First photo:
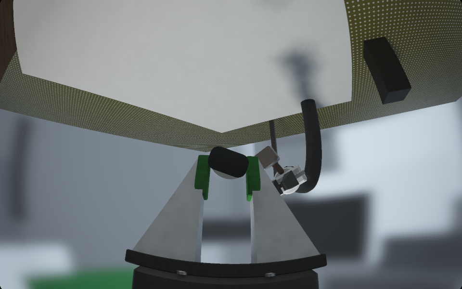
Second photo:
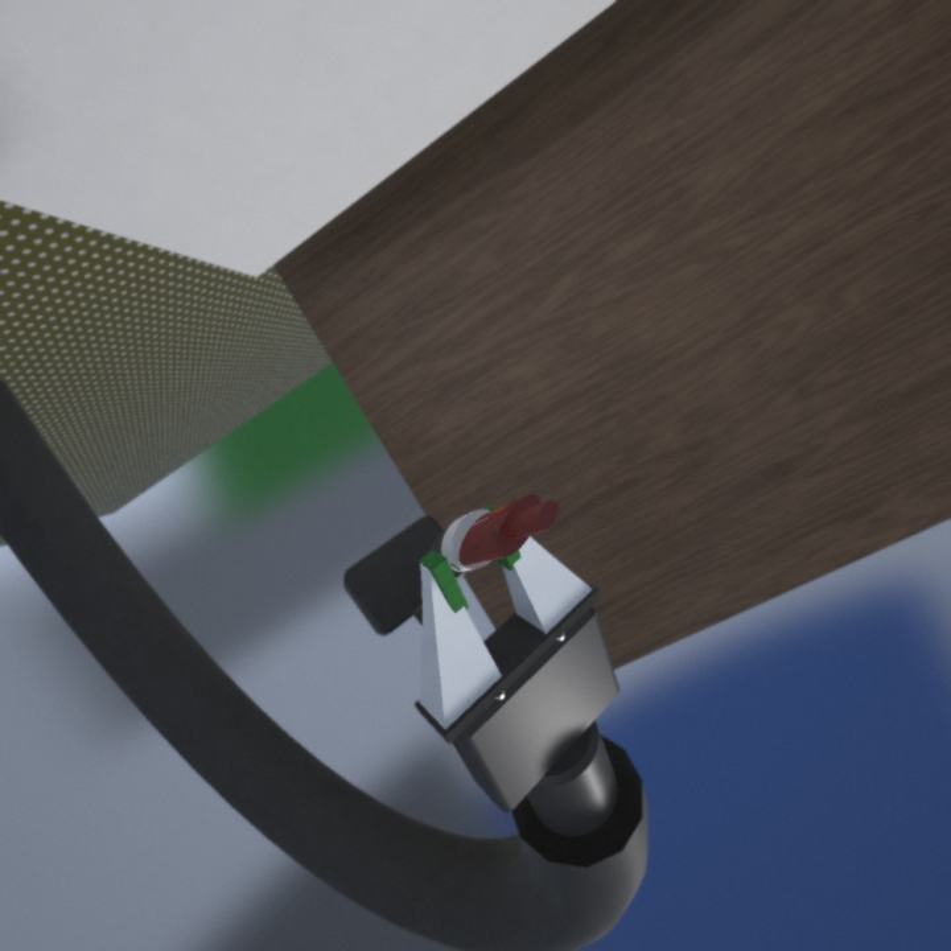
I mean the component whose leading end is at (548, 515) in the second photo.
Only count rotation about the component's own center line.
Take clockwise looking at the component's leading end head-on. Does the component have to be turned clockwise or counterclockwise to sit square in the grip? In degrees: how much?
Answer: 18° clockwise
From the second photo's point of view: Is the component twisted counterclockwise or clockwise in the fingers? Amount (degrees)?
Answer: 18° counterclockwise
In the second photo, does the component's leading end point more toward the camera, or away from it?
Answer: Toward
